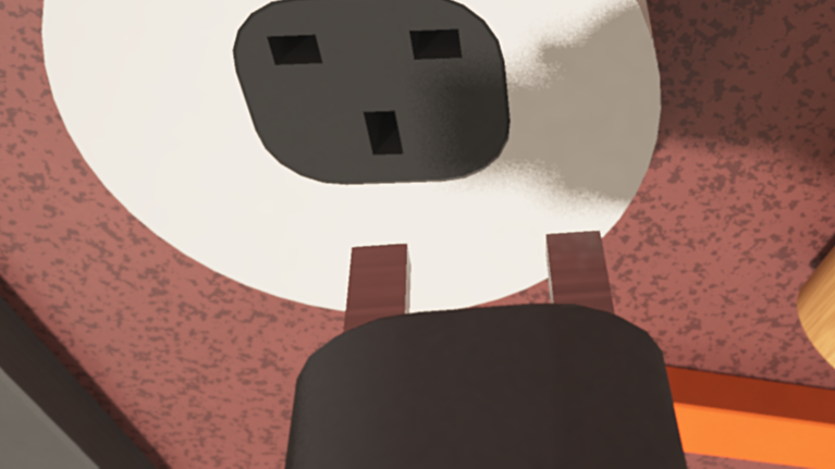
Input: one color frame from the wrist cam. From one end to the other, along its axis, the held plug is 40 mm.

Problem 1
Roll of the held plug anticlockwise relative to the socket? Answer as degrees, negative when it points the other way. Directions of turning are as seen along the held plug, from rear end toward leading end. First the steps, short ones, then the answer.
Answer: Across its leading end, its midline runs from (366, 304) to (595, 287)
Matched to the socket, that would run from (367, 307) to (595, 284)
So it's rolled about 3° clockwise
Answer: -3
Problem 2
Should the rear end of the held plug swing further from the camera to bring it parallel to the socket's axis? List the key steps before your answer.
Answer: Leading end at (481, 295)
20 mm back along its center line: (488, 447)
If it were straight, that would be at (470, 440)
The difference has a component of 6.1 px further from the camera
At about 5.33 px/mm, that's 6.1 / 5.33 = 1.1 mm
Its rear end leans asin(1.1 / 20) = 3° that way, so its leading end points nearer to the camera
Answer: no
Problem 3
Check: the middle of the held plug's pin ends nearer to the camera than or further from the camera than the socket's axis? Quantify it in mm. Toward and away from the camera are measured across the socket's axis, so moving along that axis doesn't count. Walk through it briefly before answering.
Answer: Leading end at (481, 295), socket at (375, 97)
Gap along the axis ≈ 42.5 mm
Pushed straight in, it lands at (497, 95)
Its miss has a component of 22.8 px nearer to the camera
Scale that way ≈ 4.98 px/mm
Offset = 22.8 / 4.98 = 4.6 mm
Answer: nearer, 4.6 mm
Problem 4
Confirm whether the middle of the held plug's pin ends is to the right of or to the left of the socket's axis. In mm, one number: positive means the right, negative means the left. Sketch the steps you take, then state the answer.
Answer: Leading end at (481, 295), socket at (375, 97)
Gap along the axis ≈ 42.5 mm
Pushed straight in, it lands at (497, 95)
Its miss has a component of 119.4 px to the right
Scale that way ≈ 6.23 px/mm
Offset = 119.4 / 6.23 = 19.2 mm
Answer: 19.2
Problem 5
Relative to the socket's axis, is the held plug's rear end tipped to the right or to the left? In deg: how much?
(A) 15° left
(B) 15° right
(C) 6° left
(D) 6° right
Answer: D
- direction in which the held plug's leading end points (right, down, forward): [-0.09, -0.69, 0.71]
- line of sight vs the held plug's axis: 53°
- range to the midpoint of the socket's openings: 14.2 cm
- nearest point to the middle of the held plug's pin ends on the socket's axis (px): (323, 297)
